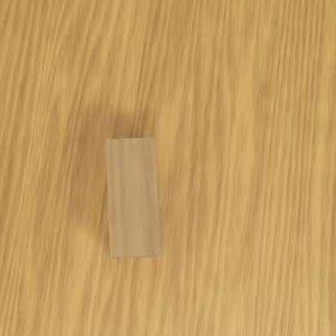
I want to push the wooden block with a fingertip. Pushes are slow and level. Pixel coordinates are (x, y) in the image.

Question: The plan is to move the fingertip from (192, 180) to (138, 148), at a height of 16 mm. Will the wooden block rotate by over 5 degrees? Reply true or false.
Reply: true

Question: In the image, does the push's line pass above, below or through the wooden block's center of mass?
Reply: Above it

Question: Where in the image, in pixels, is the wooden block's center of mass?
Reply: (133, 200)

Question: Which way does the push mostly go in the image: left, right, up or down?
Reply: left
